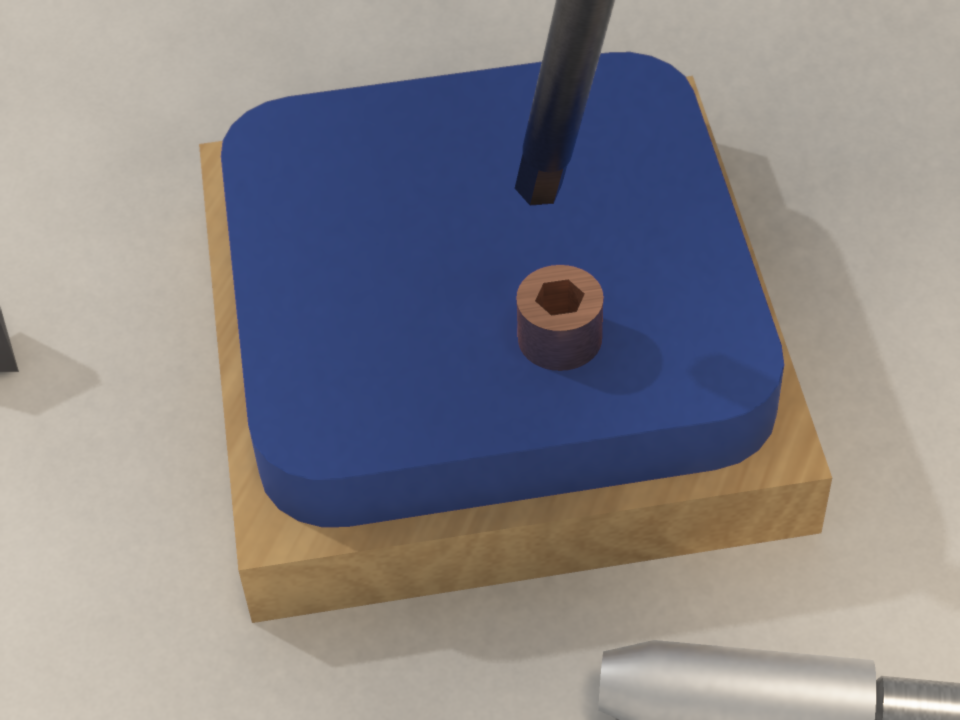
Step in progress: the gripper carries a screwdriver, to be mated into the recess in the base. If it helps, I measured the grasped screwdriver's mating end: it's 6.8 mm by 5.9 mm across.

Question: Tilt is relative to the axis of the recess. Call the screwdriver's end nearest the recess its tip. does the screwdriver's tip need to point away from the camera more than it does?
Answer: no
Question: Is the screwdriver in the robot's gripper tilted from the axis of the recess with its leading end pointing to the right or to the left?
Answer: left
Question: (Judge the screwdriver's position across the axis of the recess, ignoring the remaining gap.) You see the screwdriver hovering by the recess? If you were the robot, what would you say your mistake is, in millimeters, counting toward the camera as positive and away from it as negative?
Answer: -6 mm
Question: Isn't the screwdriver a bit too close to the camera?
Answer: No
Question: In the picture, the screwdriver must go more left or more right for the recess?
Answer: More right
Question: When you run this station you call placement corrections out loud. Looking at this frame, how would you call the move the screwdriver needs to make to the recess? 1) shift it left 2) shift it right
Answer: 2
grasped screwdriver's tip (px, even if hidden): [537, 187]
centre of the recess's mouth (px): [559, 297]
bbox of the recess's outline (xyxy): [535, 279, 583, 315]
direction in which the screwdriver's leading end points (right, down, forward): [-0.10, 0.42, 0.90]
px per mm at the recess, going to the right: 6.9
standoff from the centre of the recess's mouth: 16 mm
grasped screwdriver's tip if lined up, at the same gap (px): [559, 221]
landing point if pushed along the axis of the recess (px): [539, 264]
